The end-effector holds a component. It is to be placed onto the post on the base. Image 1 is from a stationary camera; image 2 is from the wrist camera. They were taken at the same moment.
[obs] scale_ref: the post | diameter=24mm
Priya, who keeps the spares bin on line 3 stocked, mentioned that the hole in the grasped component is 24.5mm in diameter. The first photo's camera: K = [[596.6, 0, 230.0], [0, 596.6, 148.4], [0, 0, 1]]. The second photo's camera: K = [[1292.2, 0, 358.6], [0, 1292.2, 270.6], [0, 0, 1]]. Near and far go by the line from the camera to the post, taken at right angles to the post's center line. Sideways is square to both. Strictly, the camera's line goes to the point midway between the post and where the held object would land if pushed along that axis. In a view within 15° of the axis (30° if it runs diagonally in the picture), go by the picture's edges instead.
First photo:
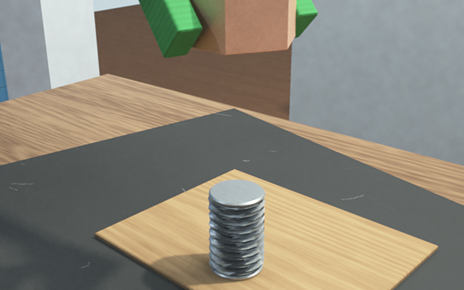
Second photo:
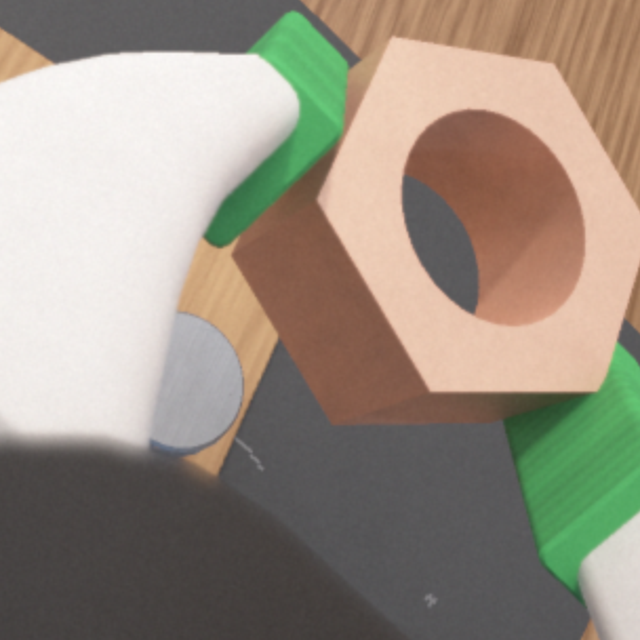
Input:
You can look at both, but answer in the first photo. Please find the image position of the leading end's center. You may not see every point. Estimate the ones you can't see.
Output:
(239, 41)

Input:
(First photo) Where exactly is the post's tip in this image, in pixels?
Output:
(236, 190)

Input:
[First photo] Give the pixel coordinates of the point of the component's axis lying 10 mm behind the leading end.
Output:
(239, 13)

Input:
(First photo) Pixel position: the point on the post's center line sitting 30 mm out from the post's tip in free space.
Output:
(236, 122)

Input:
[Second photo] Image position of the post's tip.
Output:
(180, 379)

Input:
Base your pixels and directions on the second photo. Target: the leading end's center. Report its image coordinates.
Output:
(396, 265)

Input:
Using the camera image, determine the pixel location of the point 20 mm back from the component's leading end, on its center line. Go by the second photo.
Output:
(495, 216)

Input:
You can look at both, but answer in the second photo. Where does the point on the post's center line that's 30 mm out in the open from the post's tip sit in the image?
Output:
(265, 336)

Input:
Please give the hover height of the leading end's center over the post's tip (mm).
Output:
62.3 mm

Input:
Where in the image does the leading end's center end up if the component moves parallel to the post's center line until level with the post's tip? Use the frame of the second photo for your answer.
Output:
(189, 371)

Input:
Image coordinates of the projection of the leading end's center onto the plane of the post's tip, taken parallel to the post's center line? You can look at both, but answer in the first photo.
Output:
(238, 192)

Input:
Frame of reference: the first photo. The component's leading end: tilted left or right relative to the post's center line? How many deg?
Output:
0 degrees

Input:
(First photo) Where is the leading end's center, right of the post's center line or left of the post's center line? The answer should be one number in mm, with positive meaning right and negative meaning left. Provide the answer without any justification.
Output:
+0.9

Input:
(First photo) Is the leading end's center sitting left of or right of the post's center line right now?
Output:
Right

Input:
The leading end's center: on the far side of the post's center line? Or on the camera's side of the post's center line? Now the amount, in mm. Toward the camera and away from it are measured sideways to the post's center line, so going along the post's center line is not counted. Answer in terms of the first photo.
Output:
Camera's side, 1.8 mm
